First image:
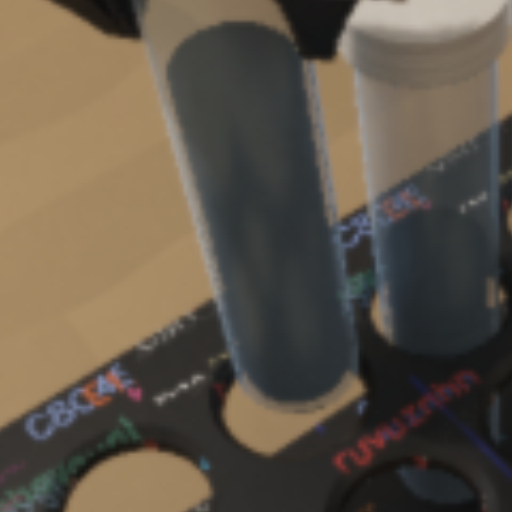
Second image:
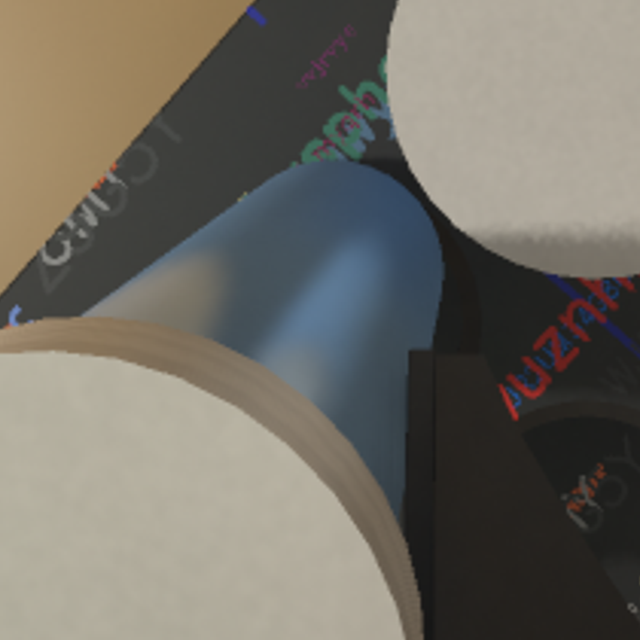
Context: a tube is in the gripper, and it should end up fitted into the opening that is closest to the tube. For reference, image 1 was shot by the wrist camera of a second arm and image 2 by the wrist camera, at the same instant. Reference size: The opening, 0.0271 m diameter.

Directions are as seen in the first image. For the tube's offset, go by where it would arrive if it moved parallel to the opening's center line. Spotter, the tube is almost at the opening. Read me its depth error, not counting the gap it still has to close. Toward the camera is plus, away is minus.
-5 mm
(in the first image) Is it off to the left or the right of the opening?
right
